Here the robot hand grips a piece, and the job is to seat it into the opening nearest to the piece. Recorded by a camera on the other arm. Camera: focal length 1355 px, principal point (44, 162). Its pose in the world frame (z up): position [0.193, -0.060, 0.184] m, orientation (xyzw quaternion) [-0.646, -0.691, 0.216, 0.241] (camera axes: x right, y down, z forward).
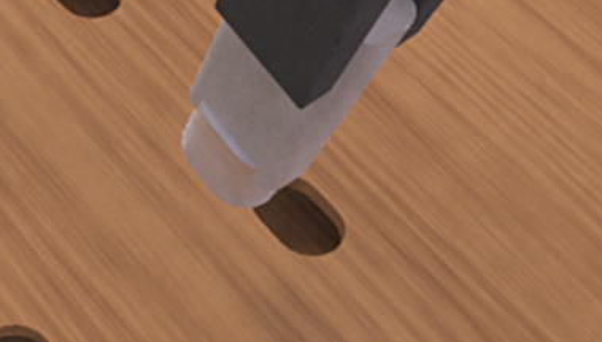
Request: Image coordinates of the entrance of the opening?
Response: (298, 214)

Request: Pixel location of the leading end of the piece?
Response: (229, 160)

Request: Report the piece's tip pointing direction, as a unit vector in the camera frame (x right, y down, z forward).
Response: [-0.11, 0.40, 0.91]

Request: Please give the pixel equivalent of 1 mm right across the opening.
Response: 6.5

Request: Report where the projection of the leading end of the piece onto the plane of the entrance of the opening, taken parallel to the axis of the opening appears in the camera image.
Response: (208, 240)

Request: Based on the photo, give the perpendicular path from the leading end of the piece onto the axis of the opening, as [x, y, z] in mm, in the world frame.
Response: [-6.2, 14.2, 0.0]

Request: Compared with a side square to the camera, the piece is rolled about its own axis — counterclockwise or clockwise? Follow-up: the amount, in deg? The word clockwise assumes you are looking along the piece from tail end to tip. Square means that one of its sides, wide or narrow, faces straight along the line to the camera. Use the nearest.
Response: 24 deg clockwise

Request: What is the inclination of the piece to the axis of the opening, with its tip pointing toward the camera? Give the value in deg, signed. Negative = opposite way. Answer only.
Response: -12

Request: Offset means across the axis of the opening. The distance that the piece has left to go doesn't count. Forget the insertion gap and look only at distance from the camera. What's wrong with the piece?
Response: Too close to the camera.

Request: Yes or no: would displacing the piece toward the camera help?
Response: No

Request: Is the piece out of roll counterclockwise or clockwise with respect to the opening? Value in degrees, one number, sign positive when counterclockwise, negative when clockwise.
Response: 3

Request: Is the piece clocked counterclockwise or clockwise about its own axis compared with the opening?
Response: Counterclockwise

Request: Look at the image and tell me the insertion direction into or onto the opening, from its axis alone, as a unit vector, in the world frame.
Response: [0.00, 0.00, -1.00]

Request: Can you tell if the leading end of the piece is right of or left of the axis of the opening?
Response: Left

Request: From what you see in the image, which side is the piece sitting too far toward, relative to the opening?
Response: The left

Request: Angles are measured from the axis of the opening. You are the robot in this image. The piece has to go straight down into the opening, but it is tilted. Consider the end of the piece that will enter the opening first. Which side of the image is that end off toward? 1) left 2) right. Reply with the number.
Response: 1

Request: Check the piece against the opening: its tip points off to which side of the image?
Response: Left
